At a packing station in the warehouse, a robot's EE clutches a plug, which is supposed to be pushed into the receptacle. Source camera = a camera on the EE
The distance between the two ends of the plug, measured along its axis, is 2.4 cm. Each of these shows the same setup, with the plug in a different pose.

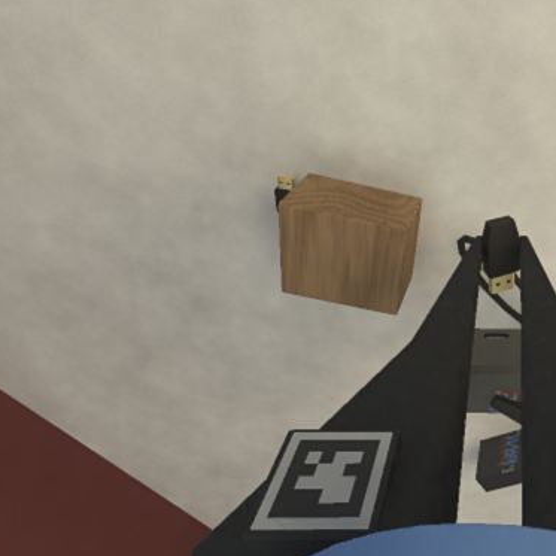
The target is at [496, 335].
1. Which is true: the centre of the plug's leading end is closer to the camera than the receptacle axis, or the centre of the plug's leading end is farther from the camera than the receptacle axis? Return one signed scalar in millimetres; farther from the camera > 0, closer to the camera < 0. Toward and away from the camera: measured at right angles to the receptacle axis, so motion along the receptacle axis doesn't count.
-3.6

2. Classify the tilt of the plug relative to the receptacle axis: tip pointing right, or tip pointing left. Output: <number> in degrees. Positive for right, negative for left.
1

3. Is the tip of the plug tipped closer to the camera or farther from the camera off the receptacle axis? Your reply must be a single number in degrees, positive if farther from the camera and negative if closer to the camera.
4
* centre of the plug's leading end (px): [501, 289]
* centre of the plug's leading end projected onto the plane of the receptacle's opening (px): [501, 342]

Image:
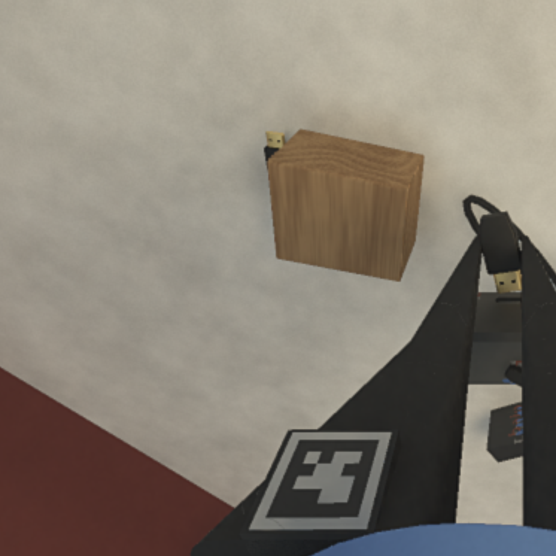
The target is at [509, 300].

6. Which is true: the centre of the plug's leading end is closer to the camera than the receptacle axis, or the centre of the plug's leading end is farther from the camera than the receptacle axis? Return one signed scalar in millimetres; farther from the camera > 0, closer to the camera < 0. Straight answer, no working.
2.3

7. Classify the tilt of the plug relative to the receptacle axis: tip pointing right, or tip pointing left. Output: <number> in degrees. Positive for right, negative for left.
11

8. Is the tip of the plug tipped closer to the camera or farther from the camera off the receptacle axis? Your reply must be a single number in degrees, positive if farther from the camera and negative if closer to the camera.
-12
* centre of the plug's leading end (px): [510, 290]
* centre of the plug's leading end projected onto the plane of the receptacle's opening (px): [510, 295]

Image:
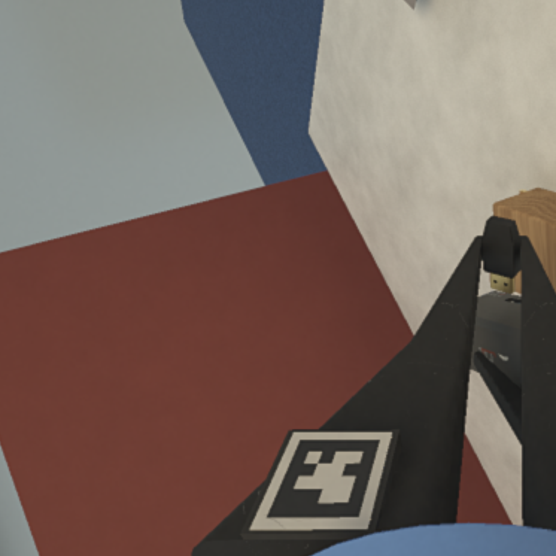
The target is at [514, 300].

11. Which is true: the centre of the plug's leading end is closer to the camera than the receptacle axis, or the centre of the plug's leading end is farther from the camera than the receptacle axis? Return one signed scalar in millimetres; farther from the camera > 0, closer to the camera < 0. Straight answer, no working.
-2.4

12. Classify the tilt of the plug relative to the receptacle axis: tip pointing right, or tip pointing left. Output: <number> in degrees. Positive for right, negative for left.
-7

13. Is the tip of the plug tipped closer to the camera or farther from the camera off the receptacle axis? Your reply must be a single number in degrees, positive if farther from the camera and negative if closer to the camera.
20
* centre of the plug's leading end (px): [502, 289]
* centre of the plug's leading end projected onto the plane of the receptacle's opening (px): [505, 305]

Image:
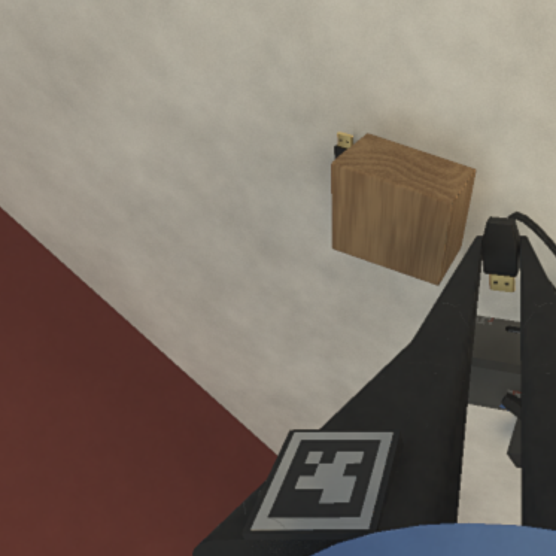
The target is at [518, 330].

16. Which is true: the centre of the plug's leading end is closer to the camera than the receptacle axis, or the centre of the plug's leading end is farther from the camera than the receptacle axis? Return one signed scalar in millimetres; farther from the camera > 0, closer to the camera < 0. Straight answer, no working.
4.9

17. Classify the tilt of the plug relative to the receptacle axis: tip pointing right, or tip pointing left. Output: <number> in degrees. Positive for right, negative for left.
2

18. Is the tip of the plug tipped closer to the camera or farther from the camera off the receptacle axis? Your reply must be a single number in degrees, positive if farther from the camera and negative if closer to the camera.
0
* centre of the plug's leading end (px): [502, 289]
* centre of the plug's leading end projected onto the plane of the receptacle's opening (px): [501, 319]

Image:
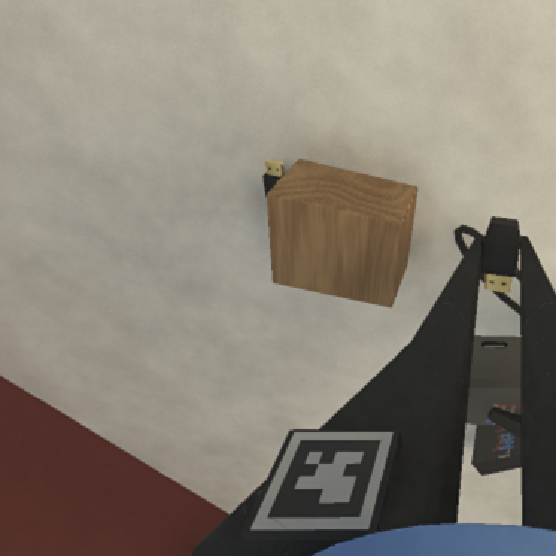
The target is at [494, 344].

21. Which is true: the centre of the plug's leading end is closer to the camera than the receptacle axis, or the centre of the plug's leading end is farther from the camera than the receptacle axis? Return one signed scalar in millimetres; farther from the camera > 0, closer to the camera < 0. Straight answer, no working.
4.1

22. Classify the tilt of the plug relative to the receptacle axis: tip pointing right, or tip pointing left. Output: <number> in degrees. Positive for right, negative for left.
-4

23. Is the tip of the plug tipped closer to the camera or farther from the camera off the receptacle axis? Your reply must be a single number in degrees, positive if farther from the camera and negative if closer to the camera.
0
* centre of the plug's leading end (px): [497, 289]
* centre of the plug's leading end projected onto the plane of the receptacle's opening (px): [497, 336]

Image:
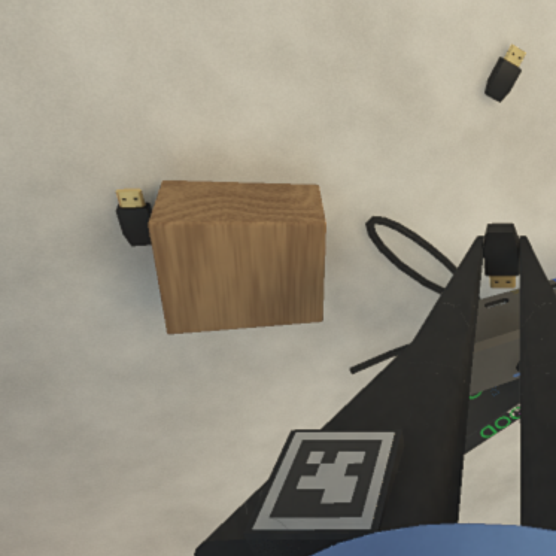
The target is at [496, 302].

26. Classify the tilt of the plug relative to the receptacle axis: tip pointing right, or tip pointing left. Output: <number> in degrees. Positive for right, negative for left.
1

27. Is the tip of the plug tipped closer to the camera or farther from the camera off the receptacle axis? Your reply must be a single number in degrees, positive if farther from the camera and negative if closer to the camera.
11
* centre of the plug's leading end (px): [502, 286]
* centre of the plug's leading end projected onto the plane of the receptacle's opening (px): [503, 302]

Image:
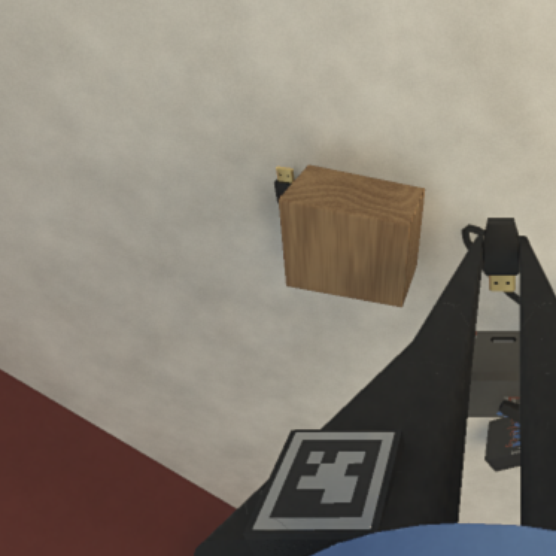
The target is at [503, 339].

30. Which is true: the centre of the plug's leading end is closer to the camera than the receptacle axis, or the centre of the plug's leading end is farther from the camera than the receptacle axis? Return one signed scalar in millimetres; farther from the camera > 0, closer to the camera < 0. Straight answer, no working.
0.0

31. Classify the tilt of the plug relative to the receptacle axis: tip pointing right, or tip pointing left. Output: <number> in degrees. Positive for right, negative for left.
0

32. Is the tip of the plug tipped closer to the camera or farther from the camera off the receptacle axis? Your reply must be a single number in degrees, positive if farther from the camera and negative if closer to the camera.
0
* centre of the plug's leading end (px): [502, 289]
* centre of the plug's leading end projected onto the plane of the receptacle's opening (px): [503, 339]

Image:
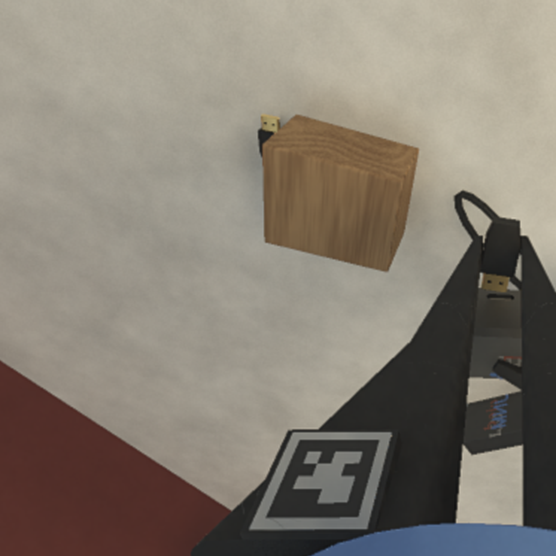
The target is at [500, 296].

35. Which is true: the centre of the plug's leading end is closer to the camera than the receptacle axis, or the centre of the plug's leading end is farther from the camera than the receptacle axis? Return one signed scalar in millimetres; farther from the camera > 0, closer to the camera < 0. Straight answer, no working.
1.0

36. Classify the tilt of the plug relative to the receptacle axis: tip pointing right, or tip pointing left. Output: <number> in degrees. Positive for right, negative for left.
-6

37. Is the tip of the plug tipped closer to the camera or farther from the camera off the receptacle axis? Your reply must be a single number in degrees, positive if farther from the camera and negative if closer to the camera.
0
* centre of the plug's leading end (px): [493, 288]
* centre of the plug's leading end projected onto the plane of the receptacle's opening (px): [493, 294]
